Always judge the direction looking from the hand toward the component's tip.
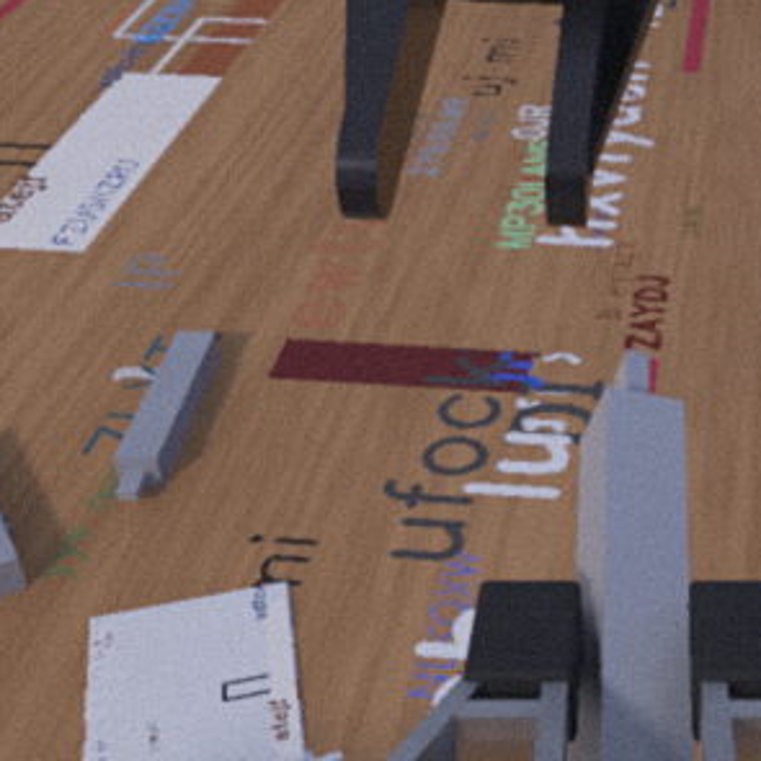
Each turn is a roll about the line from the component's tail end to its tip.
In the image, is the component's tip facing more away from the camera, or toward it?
Away
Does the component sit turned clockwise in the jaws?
Yes
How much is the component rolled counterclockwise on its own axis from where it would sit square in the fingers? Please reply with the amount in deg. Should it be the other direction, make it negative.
-18
